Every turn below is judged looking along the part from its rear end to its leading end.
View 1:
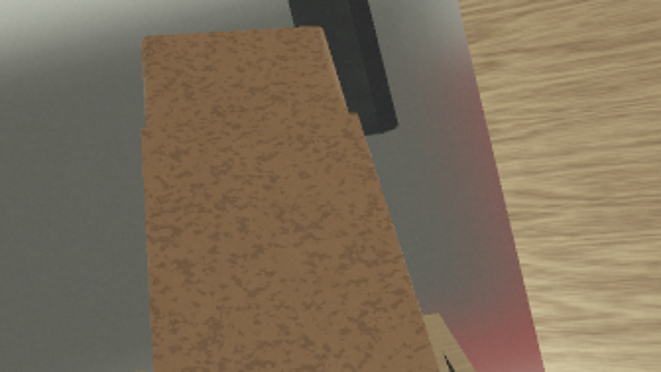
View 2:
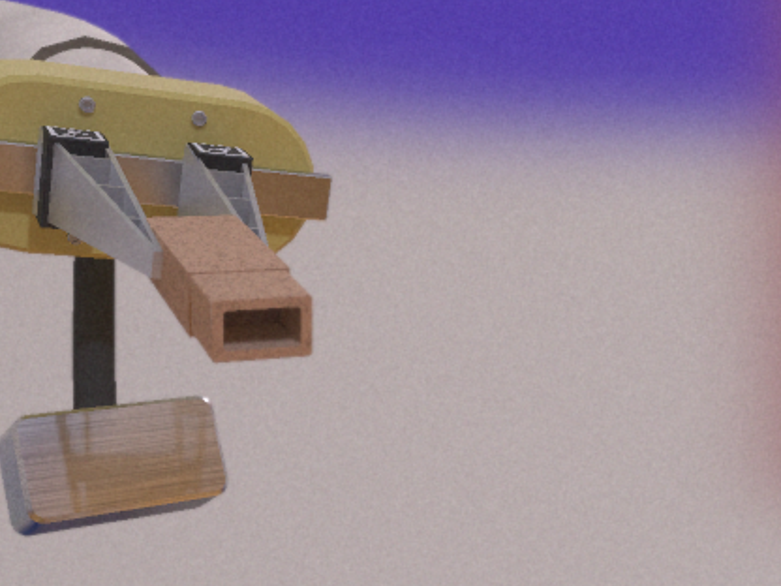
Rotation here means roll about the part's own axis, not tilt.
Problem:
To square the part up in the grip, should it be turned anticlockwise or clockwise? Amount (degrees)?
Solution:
anticlockwise, 7°
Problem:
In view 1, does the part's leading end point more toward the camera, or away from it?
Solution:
away
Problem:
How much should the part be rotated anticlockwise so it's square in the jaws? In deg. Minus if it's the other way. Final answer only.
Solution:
7
